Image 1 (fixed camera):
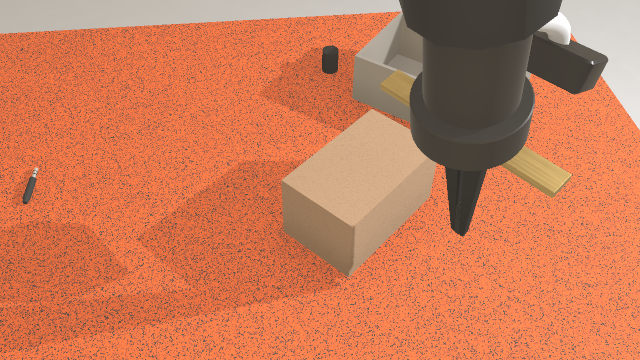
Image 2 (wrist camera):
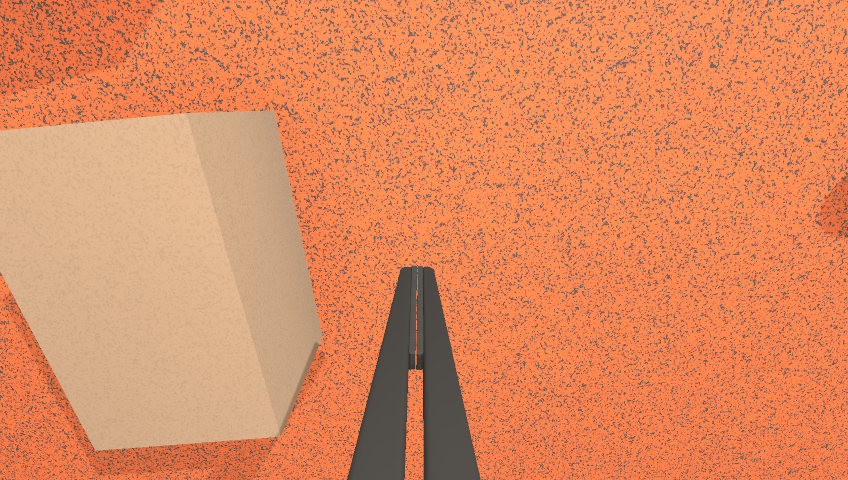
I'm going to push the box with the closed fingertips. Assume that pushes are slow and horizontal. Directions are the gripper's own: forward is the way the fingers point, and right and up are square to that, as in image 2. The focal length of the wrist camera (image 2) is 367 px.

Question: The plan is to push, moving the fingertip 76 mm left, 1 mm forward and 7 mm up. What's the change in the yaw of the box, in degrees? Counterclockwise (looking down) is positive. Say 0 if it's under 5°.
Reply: 11
